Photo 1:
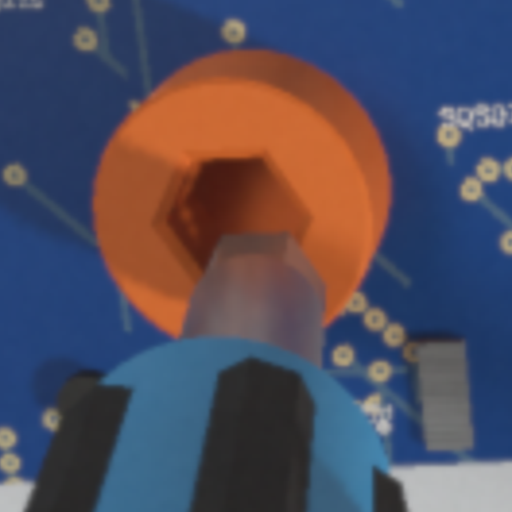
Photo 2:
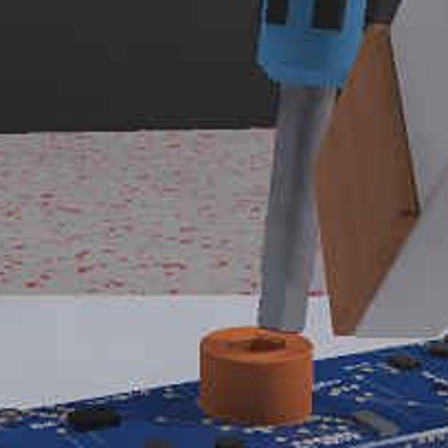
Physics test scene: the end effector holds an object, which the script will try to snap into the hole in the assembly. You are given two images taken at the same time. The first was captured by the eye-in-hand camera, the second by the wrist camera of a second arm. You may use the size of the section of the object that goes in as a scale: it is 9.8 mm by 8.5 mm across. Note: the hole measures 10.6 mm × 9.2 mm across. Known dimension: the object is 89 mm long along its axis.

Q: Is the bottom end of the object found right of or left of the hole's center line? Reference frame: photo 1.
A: Right
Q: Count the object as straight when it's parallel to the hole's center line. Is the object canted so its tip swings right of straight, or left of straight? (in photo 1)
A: Left
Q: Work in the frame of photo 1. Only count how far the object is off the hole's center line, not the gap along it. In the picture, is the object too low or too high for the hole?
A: It's too low in the picture.
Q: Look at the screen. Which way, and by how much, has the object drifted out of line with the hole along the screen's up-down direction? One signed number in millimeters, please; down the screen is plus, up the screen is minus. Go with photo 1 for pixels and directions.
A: +4.2 mm
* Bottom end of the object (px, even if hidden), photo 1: (261, 287)
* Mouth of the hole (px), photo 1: (232, 220)
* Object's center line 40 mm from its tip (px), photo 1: (233, 451)
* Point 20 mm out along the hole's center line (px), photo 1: (183, 287)
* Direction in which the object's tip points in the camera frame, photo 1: [-0.09, -0.44, 0.89]
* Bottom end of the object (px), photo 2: (280, 328)
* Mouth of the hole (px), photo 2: (256, 342)
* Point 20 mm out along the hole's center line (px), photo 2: (258, 240)
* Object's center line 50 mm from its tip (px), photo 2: (312, 61)
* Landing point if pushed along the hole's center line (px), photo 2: (279, 347)
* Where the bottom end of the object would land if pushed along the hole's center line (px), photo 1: (269, 274)
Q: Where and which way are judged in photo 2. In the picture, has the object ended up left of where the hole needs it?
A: No
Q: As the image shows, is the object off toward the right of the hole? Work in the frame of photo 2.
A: Yes
